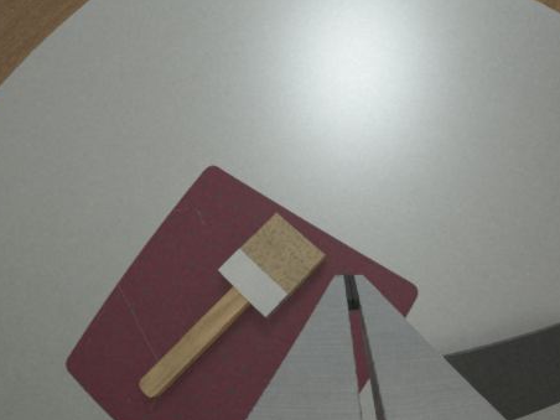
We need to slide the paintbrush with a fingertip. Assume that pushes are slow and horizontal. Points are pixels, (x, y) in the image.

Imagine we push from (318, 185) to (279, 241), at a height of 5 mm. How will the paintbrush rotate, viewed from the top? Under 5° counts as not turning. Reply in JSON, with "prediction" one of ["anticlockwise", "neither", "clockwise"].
{"prediction": "neither"}
